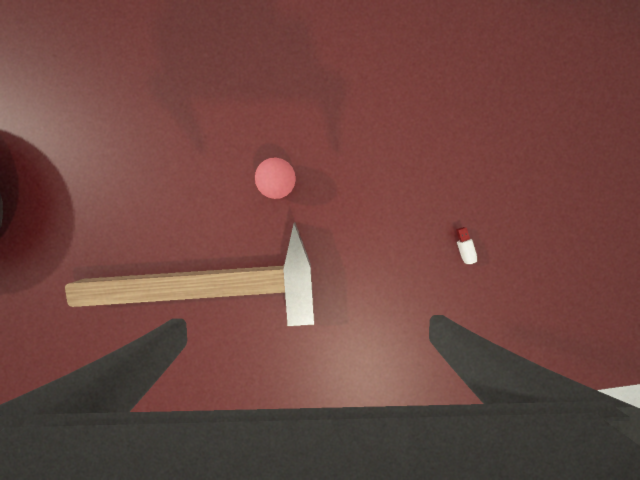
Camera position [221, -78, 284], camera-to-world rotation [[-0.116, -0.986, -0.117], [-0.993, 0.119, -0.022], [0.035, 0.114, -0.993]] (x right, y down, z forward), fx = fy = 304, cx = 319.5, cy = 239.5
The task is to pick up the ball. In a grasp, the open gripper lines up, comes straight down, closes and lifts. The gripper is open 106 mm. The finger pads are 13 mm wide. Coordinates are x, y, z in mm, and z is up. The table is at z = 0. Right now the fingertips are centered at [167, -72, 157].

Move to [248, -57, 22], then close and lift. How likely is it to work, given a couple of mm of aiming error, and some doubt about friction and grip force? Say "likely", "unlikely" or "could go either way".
could go either way

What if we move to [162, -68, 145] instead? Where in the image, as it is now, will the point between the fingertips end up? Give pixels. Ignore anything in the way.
[301, 331]

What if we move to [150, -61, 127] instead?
[292, 339]

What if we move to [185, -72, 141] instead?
[305, 281]

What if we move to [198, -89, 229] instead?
[378, 319]

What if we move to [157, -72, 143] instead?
[312, 337]

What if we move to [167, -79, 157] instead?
[324, 328]

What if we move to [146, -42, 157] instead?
[247, 383]
